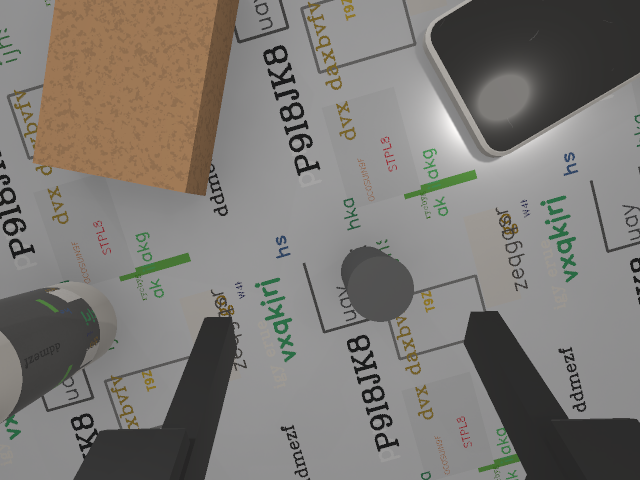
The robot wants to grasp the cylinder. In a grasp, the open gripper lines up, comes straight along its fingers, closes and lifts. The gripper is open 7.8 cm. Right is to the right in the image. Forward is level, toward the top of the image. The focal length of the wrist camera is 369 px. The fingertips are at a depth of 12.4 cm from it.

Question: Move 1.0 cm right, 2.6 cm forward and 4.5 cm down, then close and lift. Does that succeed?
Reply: Yes

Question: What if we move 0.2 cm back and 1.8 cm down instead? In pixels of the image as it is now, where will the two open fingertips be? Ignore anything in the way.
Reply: (245, 322) and (447, 318)
